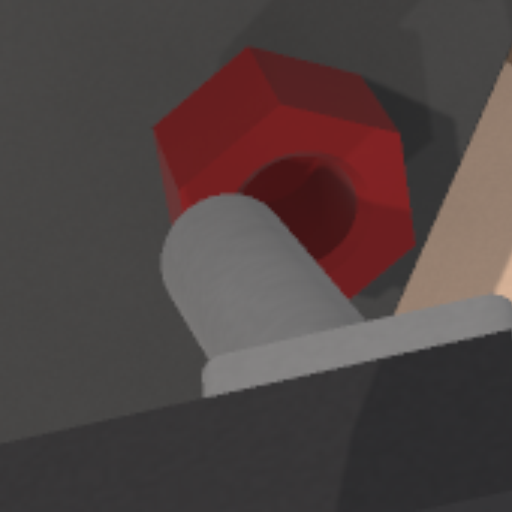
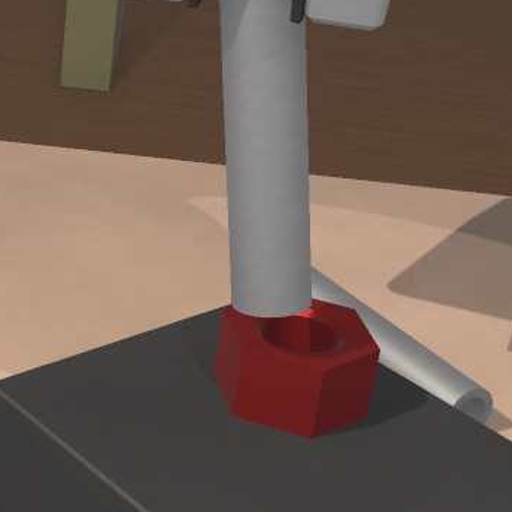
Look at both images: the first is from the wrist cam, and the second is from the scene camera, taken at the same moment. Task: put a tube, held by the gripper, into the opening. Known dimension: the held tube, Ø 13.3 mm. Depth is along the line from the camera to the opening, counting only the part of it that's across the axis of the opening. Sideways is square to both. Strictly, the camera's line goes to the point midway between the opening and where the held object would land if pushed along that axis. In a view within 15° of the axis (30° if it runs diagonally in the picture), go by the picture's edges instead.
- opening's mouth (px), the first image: (299,218)
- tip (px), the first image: (225,257)
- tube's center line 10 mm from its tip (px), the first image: (253,297)
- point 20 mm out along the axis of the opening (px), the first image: (356,329)
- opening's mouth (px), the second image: (300,328)
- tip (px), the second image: (271,302)
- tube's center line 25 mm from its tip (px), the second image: (267,161)
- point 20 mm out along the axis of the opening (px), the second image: (317,227)
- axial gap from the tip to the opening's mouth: 8.9 mm
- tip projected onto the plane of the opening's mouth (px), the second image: (264,347)
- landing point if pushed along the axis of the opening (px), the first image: (205,211)
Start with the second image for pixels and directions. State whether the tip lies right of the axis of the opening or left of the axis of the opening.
left
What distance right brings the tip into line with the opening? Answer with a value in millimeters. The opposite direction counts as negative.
5.5
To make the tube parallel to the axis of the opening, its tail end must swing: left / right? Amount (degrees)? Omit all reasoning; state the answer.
10° right
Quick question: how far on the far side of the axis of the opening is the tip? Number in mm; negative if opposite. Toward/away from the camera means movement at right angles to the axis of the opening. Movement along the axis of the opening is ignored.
-9.0
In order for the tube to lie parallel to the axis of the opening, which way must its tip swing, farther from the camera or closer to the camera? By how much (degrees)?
6° farther
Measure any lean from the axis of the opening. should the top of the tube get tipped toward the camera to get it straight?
yes
